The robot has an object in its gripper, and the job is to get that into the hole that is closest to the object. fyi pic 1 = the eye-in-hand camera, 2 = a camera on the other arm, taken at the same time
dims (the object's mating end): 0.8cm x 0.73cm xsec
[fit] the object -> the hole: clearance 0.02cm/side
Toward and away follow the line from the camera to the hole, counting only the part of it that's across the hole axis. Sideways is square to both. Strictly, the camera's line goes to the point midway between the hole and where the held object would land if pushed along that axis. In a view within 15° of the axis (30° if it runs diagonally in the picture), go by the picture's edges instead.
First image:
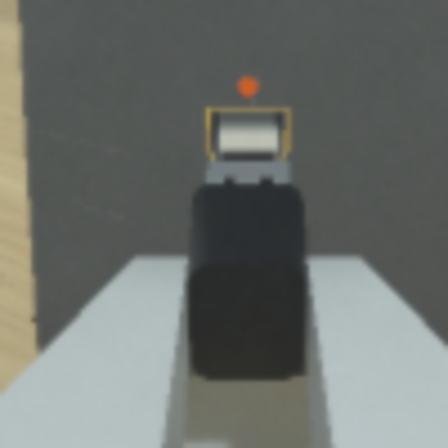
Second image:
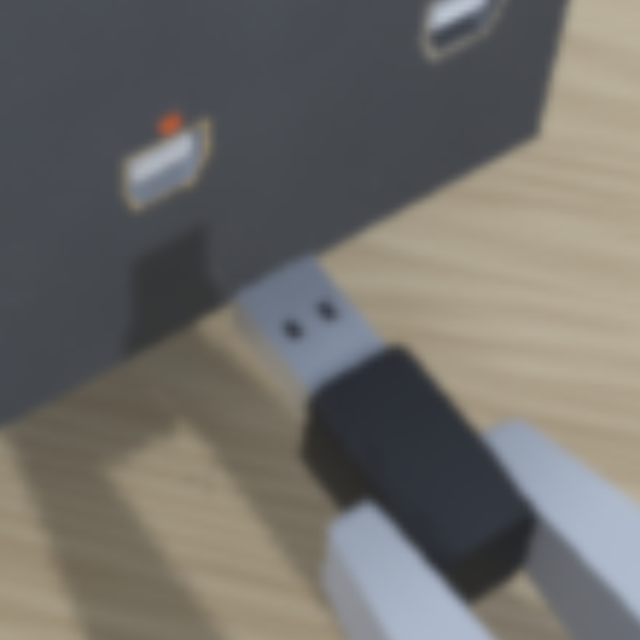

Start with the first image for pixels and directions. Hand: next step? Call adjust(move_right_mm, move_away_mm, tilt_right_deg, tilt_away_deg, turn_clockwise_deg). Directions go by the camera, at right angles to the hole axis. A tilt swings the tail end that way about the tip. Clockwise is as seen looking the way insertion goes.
adjust(0.0, 0.0, 0, 0, 0)
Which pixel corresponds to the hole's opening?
(247, 143)
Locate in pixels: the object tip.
(247, 194)
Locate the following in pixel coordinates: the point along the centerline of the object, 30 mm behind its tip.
(247, 322)
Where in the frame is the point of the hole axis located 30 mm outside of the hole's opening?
(247, 247)
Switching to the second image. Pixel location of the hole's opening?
(166, 167)
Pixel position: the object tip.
(268, 296)
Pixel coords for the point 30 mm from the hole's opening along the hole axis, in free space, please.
(364, 416)
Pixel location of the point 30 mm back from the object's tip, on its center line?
(483, 567)
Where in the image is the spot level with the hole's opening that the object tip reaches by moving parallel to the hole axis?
(166, 168)
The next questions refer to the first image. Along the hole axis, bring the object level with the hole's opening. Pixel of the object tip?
(247, 143)
